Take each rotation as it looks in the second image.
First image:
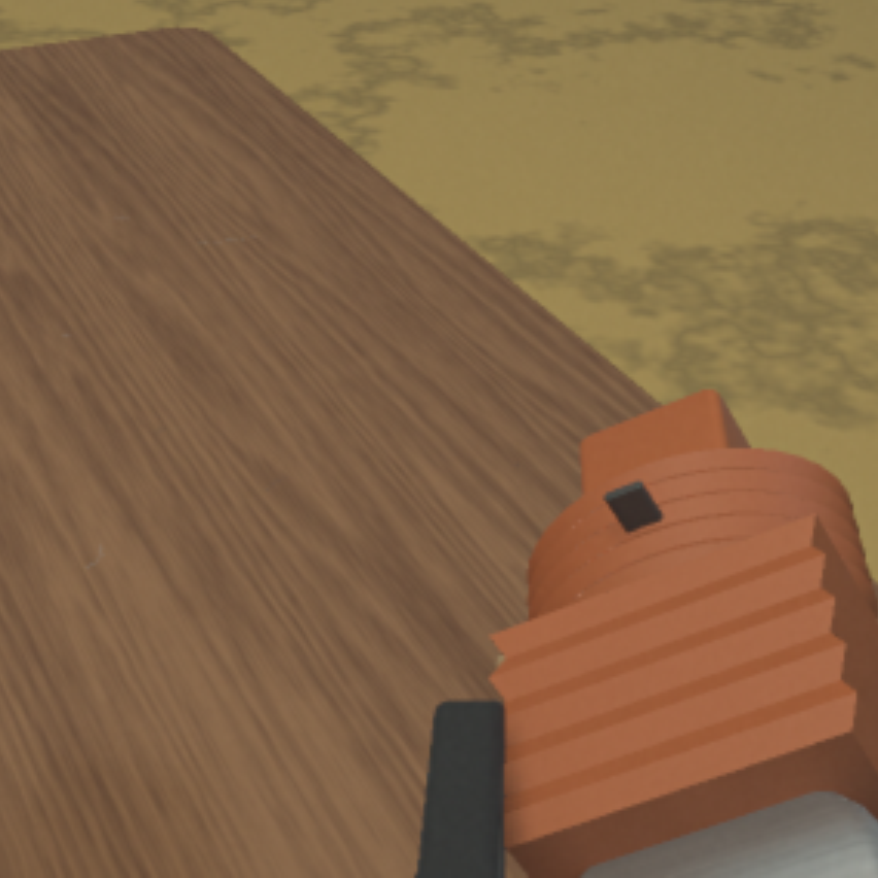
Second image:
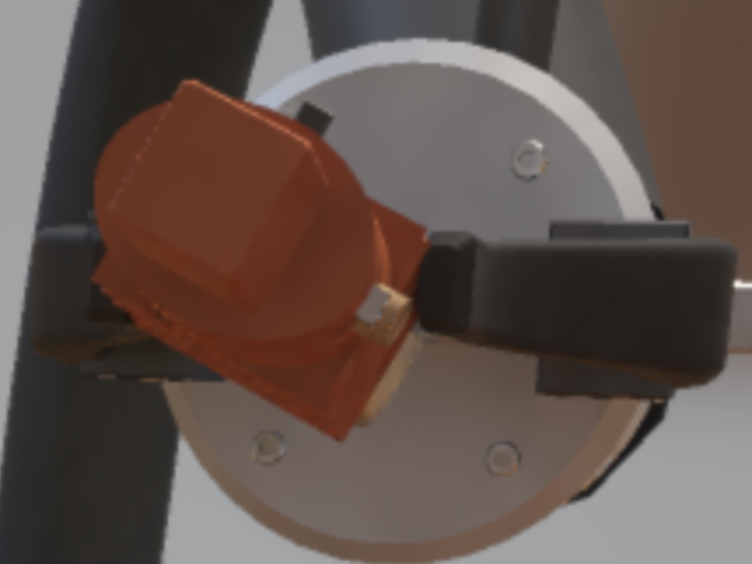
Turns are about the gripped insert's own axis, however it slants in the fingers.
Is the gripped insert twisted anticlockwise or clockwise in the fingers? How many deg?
clockwise, 26°
